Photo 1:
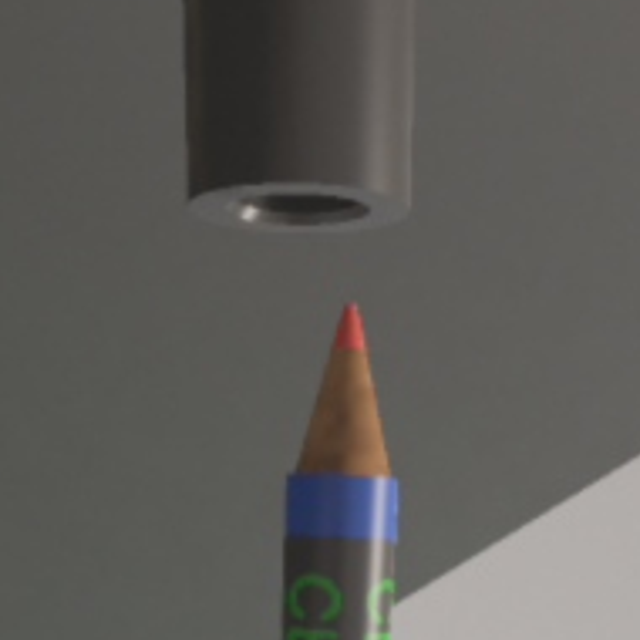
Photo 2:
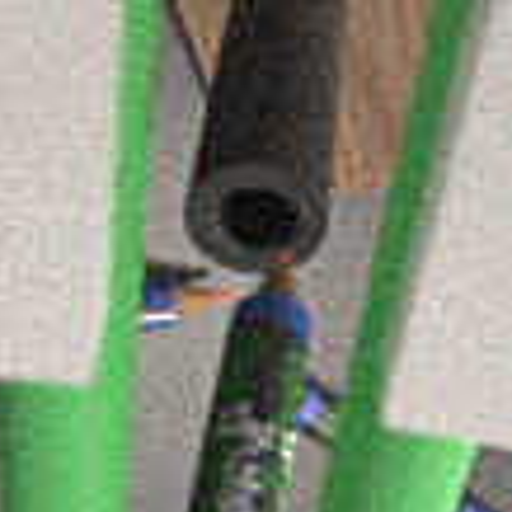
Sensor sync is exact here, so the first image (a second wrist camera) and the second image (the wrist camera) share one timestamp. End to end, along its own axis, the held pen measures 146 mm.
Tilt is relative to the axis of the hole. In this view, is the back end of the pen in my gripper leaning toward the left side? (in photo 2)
Yes

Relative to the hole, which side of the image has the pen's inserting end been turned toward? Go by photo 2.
Right

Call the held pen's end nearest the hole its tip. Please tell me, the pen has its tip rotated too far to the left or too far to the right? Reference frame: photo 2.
Too far to the right.

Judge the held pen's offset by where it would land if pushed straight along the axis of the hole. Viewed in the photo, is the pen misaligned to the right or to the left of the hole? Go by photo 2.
Right
